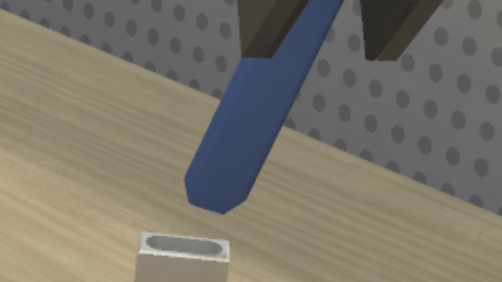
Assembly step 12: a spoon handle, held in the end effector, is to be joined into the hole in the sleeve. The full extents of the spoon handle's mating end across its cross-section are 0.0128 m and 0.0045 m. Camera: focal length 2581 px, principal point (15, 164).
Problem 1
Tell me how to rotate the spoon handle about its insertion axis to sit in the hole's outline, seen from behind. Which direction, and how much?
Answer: Clockwise, 12 degrees

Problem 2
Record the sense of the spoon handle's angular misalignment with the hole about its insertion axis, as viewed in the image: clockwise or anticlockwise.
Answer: anticlockwise

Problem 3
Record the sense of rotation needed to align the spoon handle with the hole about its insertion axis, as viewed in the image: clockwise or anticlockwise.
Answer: clockwise

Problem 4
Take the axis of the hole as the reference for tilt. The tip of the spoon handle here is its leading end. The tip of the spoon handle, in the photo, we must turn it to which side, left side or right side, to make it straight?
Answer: right

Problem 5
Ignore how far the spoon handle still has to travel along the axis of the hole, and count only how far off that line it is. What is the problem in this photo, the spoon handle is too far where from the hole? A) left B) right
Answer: B
